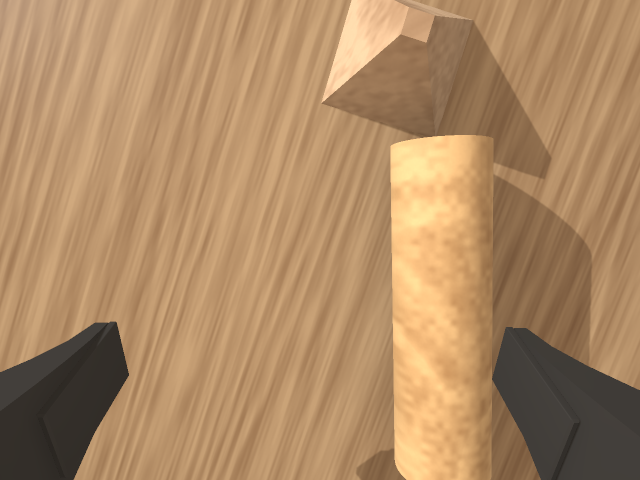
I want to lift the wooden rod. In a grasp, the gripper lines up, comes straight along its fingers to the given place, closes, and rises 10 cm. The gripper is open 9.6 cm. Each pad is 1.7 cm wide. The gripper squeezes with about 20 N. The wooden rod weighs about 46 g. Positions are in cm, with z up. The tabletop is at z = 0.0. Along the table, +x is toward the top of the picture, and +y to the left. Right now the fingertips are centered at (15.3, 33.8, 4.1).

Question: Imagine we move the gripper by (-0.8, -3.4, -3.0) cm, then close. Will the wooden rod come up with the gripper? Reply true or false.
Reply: true

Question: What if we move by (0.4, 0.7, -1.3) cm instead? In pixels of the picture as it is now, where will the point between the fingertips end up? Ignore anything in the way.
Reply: (286, 321)

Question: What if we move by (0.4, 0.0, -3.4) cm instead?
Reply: (312, 303)
